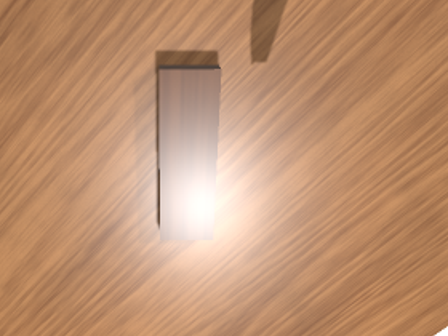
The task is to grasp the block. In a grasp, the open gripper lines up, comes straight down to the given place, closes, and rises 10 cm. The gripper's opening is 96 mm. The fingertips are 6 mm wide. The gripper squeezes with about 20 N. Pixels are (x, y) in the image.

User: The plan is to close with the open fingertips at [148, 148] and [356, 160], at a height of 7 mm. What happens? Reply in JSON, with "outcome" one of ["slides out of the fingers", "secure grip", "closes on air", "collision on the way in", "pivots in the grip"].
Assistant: {"outcome": "secure grip"}
